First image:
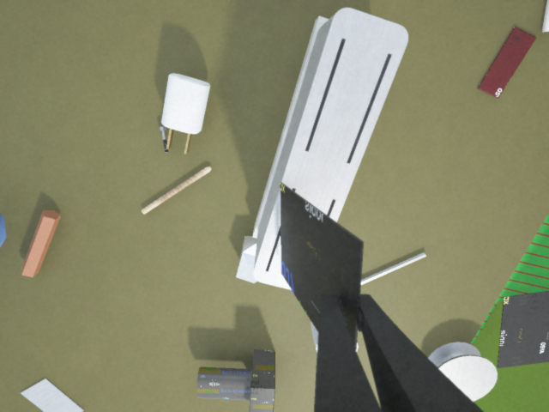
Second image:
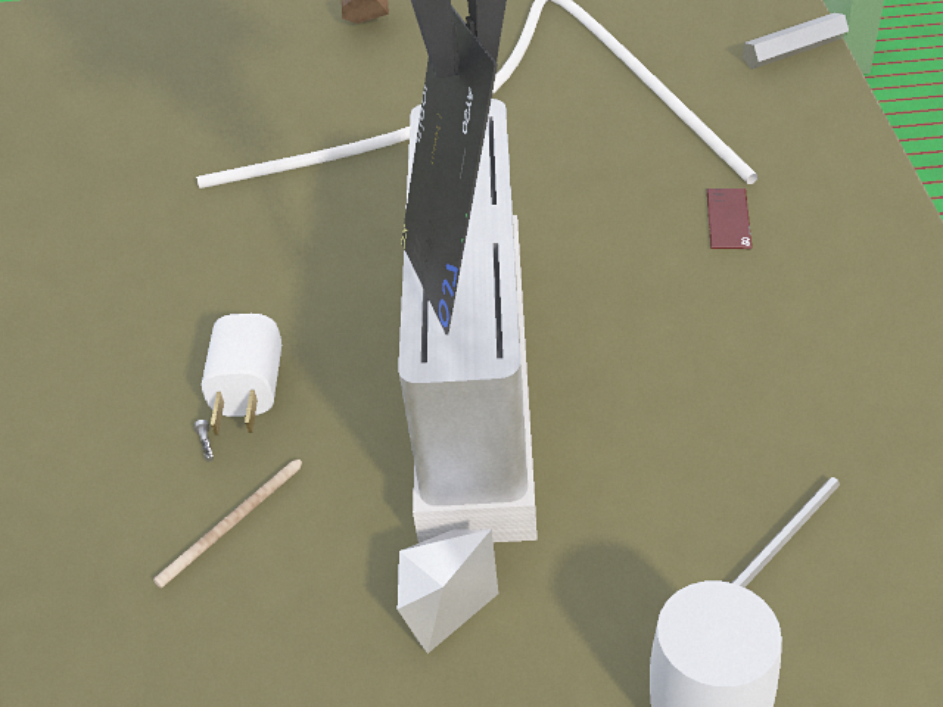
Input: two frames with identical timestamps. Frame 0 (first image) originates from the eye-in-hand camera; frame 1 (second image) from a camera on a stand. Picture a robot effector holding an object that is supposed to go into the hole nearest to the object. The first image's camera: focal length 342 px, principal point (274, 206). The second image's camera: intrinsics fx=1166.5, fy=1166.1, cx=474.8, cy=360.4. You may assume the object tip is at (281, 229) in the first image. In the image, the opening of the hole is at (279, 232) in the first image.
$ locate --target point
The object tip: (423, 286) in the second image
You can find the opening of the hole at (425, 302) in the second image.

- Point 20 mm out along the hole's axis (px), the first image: (280, 249)
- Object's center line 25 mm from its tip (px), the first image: (296, 246)
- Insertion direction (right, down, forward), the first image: [0.00, -0.37, 0.93]
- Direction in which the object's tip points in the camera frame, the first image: [-0.27, -0.27, 0.92]
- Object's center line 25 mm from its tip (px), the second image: (434, 218)
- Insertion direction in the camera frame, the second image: [0.07, 0.71, 0.70]
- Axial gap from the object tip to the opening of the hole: 4 mm
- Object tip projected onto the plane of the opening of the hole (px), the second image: (424, 295)
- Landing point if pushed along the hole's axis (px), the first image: (281, 226)
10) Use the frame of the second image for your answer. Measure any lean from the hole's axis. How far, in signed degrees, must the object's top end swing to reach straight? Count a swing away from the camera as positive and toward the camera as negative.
-8°
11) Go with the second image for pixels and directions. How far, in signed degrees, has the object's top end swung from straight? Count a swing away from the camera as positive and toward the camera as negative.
+8°
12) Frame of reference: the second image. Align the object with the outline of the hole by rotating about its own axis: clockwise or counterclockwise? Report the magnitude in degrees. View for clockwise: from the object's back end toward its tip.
Clockwise, 16°
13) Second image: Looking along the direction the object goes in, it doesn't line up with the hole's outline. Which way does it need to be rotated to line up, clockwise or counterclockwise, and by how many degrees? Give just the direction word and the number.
clockwise 16
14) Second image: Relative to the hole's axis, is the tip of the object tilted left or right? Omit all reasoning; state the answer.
Left
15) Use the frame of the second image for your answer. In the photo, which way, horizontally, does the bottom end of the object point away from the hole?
Left
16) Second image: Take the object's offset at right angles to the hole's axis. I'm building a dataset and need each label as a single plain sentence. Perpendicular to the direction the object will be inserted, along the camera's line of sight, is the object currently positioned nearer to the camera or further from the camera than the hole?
It is positioned further from the camera.
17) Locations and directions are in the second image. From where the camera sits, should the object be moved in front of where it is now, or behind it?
in front
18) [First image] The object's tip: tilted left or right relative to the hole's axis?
Left
